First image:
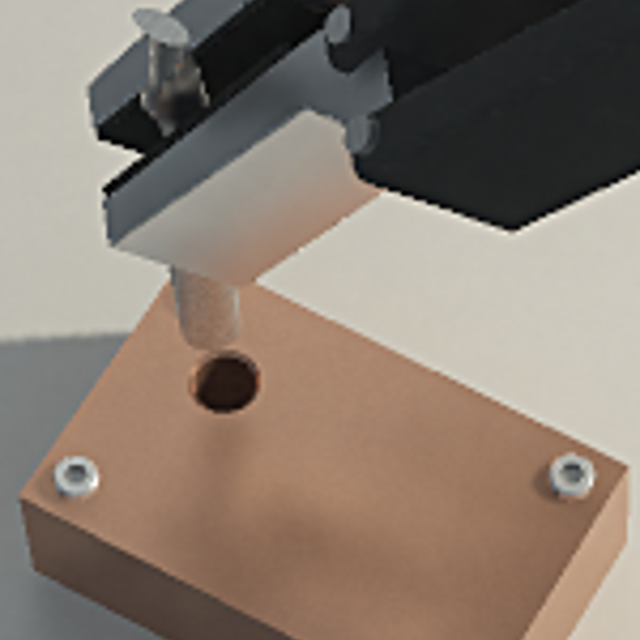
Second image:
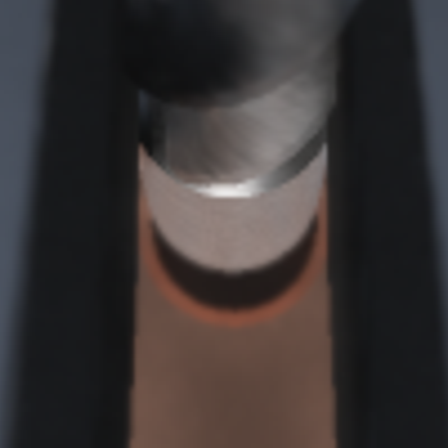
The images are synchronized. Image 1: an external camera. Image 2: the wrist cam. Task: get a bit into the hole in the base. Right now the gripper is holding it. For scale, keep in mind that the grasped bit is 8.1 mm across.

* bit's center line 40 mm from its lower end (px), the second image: (232, 42)
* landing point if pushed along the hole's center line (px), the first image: (217, 382)
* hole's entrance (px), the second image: (234, 222)
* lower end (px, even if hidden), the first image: (211, 327)
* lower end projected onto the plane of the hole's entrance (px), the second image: (234, 205)
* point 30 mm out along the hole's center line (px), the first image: (209, 264)
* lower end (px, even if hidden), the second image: (232, 178)
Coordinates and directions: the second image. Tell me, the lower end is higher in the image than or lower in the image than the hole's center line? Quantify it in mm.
higher, 1 mm
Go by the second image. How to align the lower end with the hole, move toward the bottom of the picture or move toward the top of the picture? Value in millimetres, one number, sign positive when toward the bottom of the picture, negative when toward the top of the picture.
1
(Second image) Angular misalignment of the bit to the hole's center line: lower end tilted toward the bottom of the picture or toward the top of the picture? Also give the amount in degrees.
down, 1 degree
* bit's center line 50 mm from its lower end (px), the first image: (176, 118)
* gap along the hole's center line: 14 mm
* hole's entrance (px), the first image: (224, 381)
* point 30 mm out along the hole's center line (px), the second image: (229, 163)
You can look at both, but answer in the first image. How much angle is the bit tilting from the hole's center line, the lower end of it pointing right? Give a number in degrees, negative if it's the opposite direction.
1
